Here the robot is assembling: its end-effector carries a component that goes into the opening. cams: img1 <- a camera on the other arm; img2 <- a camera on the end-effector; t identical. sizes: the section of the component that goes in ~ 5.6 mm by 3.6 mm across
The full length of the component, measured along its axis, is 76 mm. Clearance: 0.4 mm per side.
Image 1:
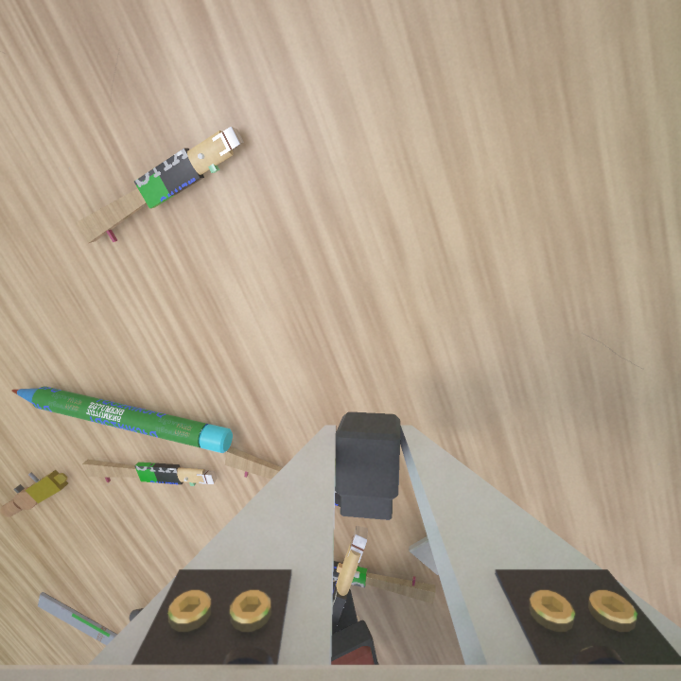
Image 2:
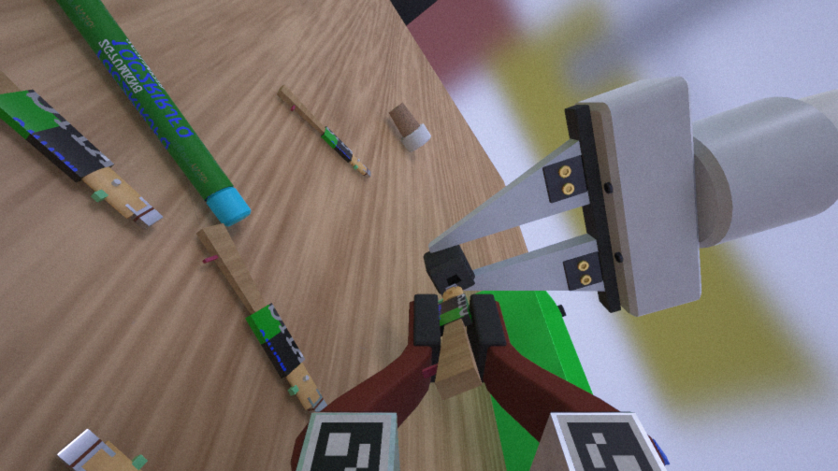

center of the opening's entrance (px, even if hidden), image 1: x=367, y=503
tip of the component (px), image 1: x=361, y=531
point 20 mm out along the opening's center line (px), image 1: x=366, y=567
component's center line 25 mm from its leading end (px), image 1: x=337, y=601
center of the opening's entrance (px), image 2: x=453, y=280
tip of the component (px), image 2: x=452, y=289
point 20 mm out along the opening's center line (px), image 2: x=462, y=303
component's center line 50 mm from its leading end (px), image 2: x=455, y=334
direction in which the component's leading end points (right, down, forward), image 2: [0.08, -0.09, 0.99]
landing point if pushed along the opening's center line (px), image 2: x=448, y=278
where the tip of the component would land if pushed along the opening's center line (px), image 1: x=362, y=500
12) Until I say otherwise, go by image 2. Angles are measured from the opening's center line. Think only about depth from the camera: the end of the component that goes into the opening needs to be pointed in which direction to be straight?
Toward the camera
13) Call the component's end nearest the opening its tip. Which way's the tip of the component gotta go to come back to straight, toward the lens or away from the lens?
Toward
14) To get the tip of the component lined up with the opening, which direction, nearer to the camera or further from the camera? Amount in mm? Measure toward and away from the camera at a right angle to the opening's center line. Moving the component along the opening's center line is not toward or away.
further, 1.4 mm
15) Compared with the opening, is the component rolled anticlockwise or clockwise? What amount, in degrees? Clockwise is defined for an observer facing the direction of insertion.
clockwise, 2 degrees
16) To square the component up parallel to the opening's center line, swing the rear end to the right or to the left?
right
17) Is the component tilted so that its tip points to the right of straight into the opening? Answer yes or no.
yes
